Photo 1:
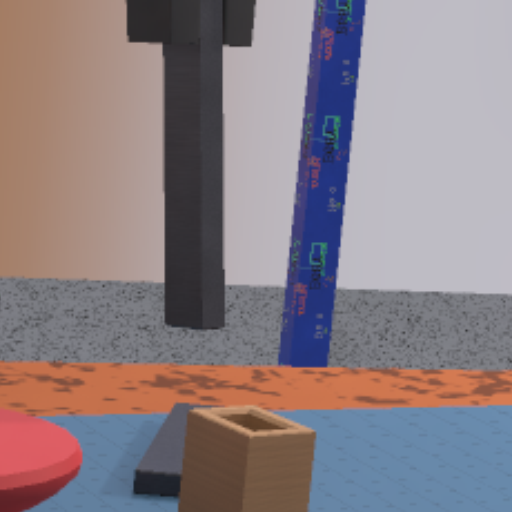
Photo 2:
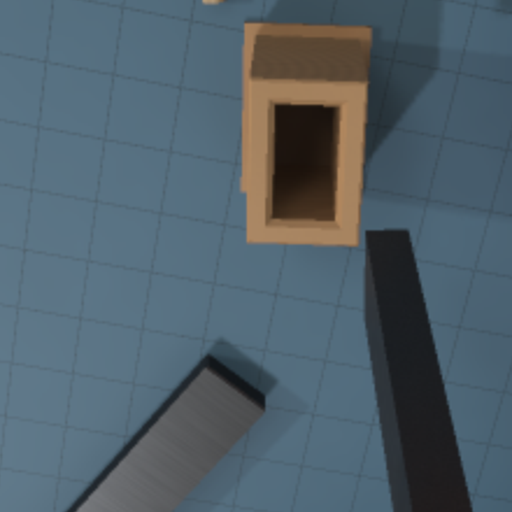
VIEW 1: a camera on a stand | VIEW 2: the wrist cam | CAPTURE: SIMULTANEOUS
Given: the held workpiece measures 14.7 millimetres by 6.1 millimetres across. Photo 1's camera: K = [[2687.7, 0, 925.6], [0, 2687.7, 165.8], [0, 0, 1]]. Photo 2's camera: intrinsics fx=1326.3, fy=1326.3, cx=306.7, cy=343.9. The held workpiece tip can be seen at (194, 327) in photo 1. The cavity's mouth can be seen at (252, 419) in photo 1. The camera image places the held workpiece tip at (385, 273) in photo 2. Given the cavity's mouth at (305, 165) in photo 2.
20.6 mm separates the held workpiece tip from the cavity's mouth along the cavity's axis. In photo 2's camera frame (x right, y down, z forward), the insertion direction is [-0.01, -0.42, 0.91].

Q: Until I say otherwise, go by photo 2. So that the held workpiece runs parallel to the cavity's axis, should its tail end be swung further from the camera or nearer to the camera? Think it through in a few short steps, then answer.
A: If it were straight, the held workpiece would be seen about 22° from end-on
It's seen about 30° from end-on
Its tail end leans 30 - 22 = 8° further from the camera, so its tip points nearer to the camera
=> nearer
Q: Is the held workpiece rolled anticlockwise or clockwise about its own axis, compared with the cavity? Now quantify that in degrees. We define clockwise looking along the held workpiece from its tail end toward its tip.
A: anticlockwise, 3°
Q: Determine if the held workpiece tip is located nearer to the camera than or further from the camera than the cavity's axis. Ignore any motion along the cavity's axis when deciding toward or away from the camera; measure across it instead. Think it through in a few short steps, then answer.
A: Photo 2: tip at (385, 273), cavity at (305, 165)
Photo 1: tip at (194, 327), cavity at (252, 419)
Let g be the gap along the axis, d the offset away from photo 2's camera, and s the offset to the right in photo 2
s ≈ 10.4 mm
In photo 2 it looks 15.7 mm out along the axis: 0.29 g + 0.95 d - 0.08 s = 15.7
In photo 1 it looks 20.4 mm out along the axis: 0.97 g + 0.17 d - 0.15 s = 20.4
Solving: g = 20.7 mm, d = 11.1 mm
=> further
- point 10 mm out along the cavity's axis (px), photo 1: (256, 378)
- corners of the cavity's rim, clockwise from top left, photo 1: (211, 411), (249, 409), (292, 427), (255, 430)
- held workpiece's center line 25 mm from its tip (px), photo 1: (194, 220)
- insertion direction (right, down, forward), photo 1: [-0.13, 0.99, 0.11]
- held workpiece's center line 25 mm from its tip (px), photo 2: (403, 368)
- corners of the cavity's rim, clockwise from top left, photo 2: (274, 105), (341, 107), (335, 223), (271, 221)
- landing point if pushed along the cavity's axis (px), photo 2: (377, 225)
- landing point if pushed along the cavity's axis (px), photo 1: (186, 413)
